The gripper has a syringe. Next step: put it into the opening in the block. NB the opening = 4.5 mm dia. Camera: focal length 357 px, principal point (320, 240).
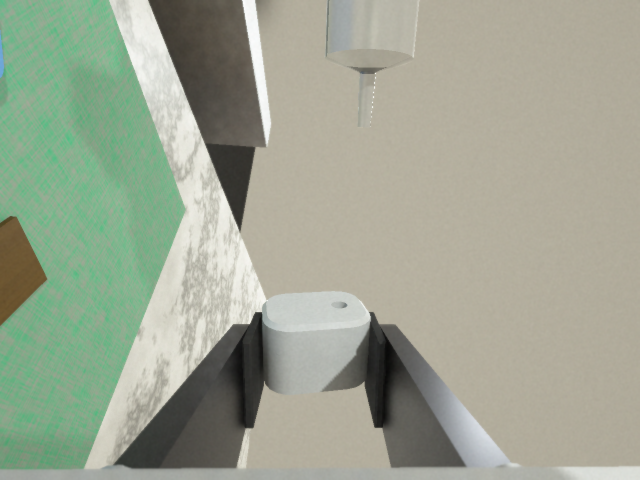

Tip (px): (363, 127)
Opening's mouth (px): (339, 304)
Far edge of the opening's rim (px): (339, 301)
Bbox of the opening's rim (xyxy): [331, 301, 347, 308]
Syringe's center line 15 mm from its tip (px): (368, 63)
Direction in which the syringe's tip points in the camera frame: [-0.04, 0.96, 0.28]
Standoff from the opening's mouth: 46.9 mm
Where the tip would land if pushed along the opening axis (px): (355, 297)
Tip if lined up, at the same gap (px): (345, 125)
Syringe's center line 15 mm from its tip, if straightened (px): (366, 63)
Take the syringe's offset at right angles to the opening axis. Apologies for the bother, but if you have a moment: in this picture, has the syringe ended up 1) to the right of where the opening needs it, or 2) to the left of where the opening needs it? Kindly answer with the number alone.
1
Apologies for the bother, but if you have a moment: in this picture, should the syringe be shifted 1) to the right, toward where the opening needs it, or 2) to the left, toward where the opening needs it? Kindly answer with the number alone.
2
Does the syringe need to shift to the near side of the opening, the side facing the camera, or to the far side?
near
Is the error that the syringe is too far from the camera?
Yes
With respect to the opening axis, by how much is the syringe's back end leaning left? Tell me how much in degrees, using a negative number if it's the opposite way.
-1
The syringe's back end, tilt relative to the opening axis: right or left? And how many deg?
1° right
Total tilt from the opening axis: 2°
